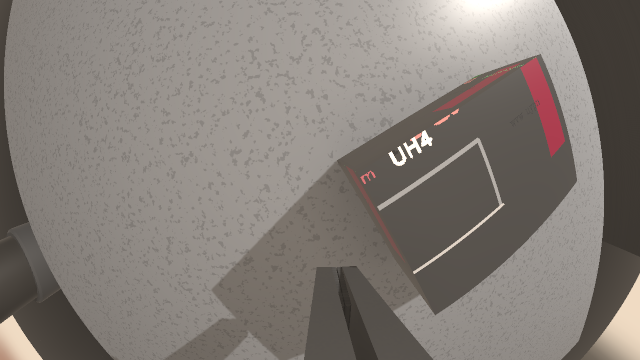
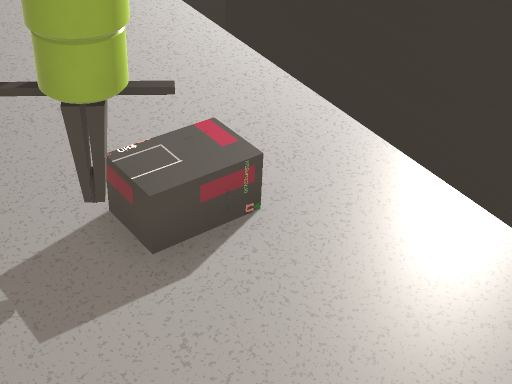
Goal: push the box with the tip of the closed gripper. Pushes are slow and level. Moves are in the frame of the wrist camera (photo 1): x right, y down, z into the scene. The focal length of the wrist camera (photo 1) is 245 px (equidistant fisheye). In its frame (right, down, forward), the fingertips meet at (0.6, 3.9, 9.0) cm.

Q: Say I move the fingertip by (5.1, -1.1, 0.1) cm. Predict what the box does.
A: It slides, and turns counterclockwise by about 15° (seen from above).

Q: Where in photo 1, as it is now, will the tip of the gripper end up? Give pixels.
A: (455, 246)

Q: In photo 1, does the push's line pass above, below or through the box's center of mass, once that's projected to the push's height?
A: Below it

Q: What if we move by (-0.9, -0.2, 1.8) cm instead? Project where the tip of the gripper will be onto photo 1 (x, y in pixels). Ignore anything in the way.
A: (314, 260)

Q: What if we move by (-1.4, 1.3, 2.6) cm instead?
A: (305, 283)
